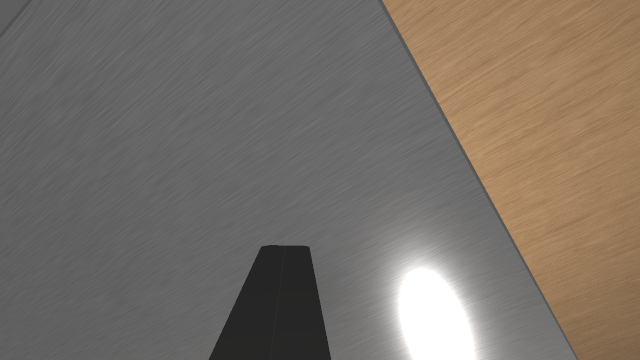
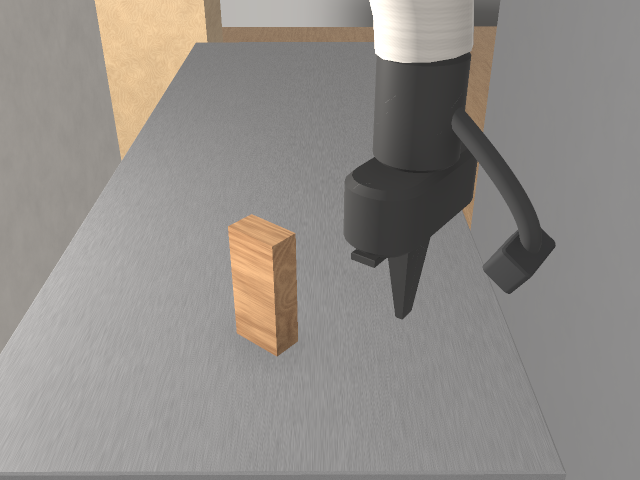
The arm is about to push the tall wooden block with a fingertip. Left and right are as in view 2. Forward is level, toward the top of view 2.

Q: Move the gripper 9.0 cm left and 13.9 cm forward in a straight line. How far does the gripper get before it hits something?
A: All the way
